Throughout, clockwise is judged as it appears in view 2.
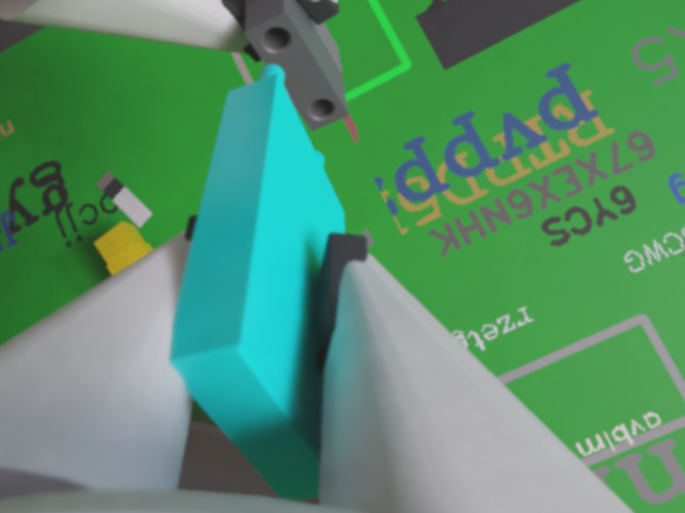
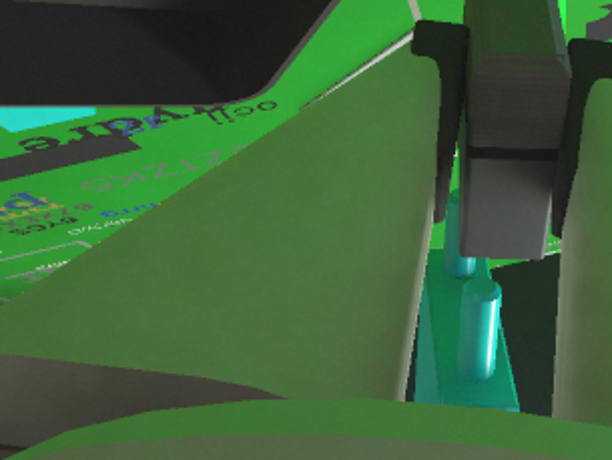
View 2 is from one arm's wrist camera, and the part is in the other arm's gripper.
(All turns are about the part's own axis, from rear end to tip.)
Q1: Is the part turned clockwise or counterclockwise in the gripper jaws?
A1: Clockwise
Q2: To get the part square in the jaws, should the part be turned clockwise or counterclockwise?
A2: Counterclockwise
